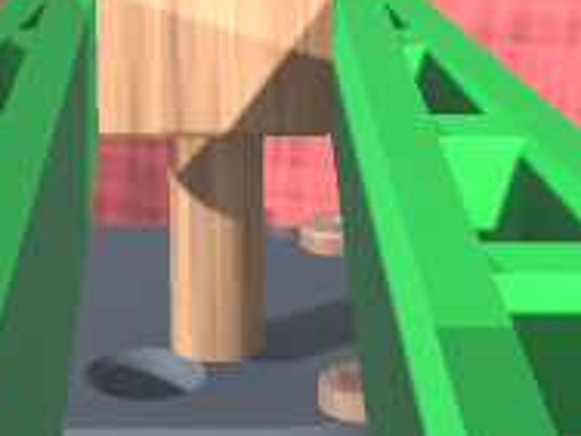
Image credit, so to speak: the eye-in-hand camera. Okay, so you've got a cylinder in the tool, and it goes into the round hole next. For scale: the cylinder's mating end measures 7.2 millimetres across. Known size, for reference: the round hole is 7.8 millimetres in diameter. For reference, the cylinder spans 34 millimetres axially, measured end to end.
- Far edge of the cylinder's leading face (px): [217, 327]
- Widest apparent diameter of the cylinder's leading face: 92 px
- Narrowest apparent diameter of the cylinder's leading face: 35 px
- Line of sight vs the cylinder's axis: 68.1°
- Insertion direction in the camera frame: [0.00, 0.96, 0.27]
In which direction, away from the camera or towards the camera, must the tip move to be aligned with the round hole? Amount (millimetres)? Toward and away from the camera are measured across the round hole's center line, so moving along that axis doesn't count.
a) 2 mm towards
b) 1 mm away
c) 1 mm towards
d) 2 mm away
a
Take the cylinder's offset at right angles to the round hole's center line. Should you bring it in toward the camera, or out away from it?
In toward the camera
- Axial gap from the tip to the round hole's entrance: 1 mm
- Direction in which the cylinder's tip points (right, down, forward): [0.01, 0.97, 0.23]
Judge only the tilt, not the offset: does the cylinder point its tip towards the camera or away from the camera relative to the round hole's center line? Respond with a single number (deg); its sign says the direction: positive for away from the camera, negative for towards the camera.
-2.5
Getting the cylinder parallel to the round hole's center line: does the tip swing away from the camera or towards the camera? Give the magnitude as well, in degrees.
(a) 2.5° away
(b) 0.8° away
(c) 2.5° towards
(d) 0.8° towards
a
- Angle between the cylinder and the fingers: 95.8°
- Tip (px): [218, 344]
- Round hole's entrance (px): [145, 373]
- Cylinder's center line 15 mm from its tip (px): [216, 158]
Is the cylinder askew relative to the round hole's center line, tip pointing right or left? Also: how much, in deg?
0.5° right
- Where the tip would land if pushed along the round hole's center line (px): [218, 361]
